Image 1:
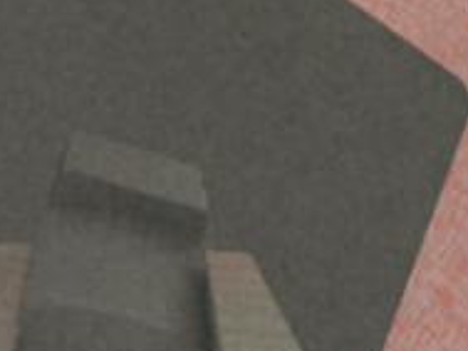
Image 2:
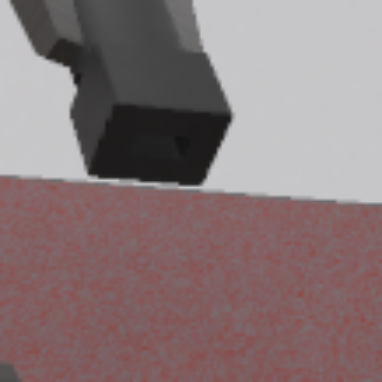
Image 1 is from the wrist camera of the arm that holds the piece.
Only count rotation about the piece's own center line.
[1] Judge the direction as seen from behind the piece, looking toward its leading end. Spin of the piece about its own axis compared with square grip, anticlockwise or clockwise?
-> Clockwise
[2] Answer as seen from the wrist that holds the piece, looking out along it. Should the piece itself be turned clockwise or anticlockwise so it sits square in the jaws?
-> Anticlockwise
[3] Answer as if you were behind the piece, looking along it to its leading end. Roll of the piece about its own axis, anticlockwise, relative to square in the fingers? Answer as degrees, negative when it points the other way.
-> -16
